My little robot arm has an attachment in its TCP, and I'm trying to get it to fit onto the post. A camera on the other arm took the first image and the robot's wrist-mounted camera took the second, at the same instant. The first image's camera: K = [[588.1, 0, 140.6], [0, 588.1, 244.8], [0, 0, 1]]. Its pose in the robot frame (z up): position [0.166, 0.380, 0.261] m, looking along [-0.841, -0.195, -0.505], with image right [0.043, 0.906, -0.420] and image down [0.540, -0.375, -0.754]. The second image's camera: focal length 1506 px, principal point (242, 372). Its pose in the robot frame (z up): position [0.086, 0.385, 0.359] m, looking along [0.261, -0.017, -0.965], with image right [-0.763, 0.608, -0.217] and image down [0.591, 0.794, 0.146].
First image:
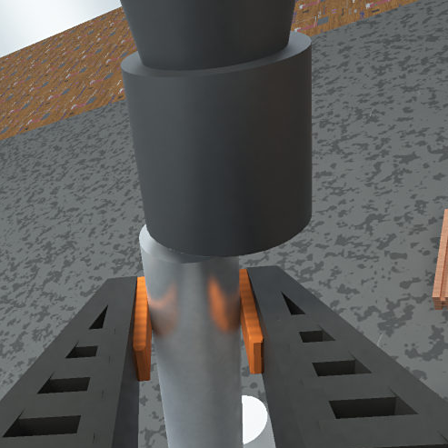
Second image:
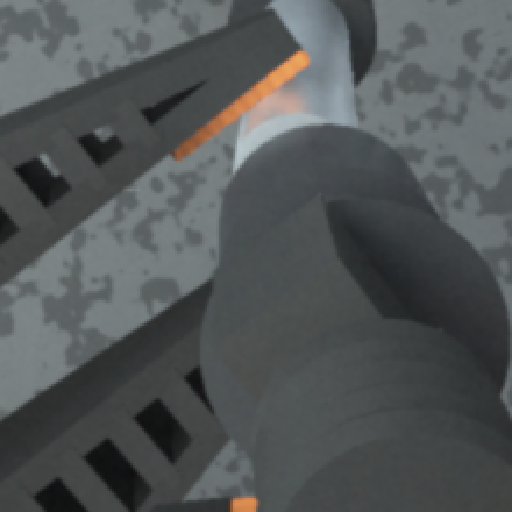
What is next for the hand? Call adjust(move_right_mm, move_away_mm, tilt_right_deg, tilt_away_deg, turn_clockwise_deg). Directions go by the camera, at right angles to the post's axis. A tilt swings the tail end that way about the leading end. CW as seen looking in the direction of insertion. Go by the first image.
adjust(-4.6, 0.2, 2, -5, 0)
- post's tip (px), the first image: (188, 233)
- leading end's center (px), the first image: (227, 215)
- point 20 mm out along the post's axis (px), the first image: (174, 65)
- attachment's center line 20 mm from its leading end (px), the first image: (212, 34)
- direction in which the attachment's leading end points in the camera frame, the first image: [0.15, 0.86, 0.49]
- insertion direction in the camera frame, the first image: [0.11, 0.81, 0.57]
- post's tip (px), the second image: (297, 177)
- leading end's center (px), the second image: (323, 227)
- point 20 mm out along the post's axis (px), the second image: (294, 252)
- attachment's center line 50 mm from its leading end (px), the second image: (377, 434)
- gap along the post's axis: 0.22 cm
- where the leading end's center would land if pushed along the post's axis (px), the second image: (322, 219)
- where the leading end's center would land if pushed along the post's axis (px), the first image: (227, 232)

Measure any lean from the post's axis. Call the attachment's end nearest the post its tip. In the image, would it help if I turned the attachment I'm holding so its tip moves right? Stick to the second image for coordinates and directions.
Yes

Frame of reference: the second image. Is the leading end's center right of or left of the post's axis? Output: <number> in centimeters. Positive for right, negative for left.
0.23

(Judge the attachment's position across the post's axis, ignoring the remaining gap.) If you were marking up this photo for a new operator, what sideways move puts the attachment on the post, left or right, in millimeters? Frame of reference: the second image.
Left, 2.3 mm
